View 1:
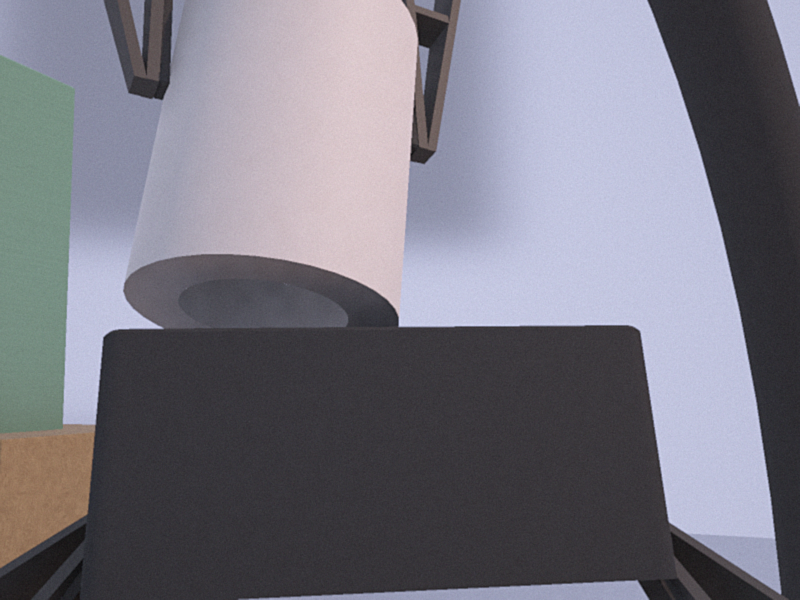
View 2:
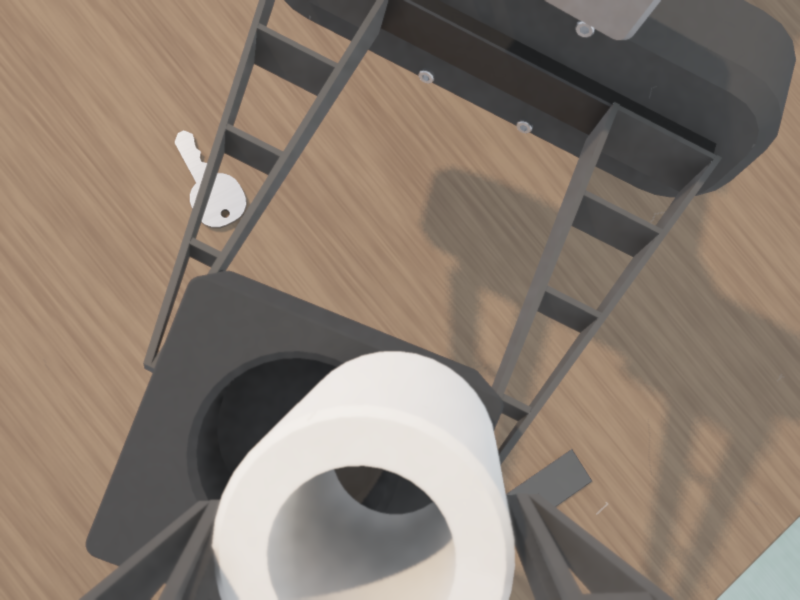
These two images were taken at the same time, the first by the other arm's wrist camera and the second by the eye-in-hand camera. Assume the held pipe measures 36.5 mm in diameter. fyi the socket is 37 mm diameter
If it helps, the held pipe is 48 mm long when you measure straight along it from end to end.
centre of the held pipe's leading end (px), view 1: (264, 313)
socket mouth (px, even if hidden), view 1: (378, 377)
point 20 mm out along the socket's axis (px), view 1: (374, 250)
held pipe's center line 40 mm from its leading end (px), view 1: (297, 72)
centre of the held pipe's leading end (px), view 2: (393, 452)
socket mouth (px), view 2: (294, 457)
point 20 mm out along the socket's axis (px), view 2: (283, 490)
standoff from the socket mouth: 6.9 mm
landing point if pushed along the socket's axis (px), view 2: (392, 443)
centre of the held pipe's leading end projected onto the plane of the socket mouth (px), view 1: (263, 362)

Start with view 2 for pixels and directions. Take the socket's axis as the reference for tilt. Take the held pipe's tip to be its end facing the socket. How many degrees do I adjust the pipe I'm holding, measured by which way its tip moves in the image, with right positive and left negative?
-7°

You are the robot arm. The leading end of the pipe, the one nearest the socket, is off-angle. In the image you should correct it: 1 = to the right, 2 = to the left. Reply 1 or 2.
2

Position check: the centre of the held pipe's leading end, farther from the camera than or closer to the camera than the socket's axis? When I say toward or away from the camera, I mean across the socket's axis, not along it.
closer

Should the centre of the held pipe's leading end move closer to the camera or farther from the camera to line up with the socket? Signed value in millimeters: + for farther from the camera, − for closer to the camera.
+4.7

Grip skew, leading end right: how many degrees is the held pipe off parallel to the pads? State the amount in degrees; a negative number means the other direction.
+7

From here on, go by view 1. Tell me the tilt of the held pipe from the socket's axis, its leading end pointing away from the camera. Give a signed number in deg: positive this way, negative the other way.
-3

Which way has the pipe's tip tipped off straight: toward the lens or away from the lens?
Toward the lens, by 3°.

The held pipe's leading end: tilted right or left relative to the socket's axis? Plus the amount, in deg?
left, 6 deg

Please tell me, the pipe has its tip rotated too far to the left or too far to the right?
Too far to the left.
